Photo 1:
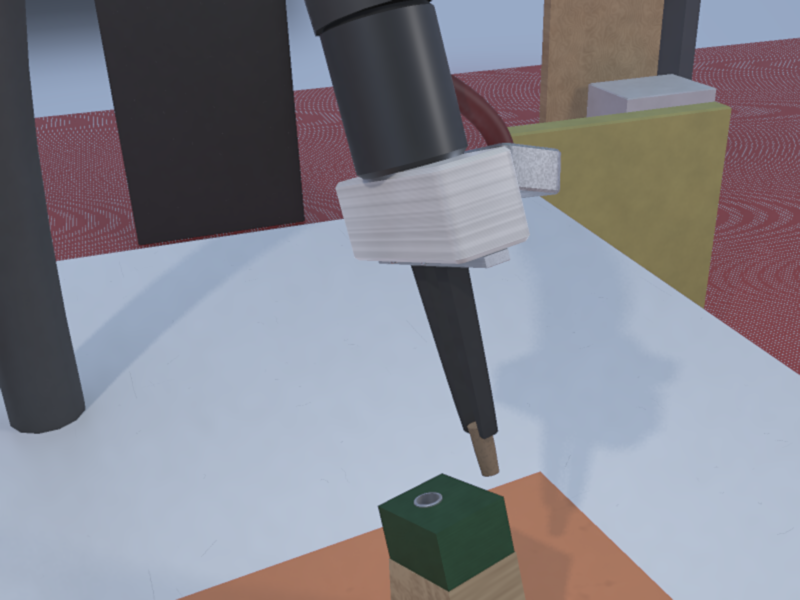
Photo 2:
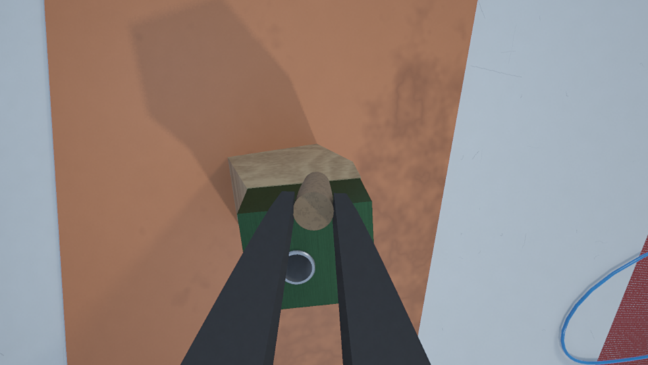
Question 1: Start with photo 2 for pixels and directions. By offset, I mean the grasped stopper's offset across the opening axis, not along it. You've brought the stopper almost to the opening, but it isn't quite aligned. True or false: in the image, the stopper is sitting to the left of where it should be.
False
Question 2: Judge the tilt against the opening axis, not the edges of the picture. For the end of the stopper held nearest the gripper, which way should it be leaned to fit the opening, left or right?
right
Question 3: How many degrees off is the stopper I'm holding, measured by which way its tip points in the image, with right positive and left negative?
4.3°
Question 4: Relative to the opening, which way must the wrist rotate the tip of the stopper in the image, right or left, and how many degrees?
Left, 4.3 degrees
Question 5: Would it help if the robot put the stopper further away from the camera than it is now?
Yes
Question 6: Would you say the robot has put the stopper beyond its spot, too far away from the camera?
No
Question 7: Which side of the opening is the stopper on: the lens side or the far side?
the lens side
